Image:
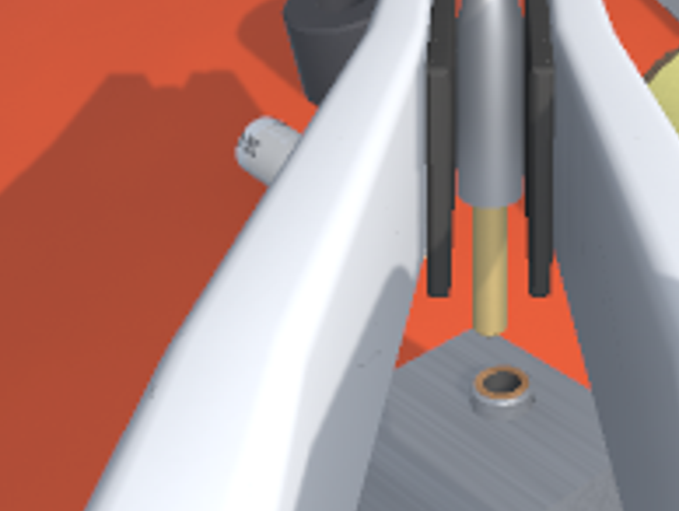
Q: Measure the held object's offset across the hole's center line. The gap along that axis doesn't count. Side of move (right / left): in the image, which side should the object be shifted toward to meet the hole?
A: Right
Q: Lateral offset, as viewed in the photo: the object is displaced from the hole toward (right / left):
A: Left
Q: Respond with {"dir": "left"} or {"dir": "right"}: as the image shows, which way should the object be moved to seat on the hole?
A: {"dir": "right"}
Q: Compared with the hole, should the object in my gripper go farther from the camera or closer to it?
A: It should go farther from the camera.
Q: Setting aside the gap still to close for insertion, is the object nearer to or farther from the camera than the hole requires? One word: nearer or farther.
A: nearer
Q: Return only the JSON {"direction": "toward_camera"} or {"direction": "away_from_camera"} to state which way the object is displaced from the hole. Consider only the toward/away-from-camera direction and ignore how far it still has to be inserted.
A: {"direction": "toward_camera"}
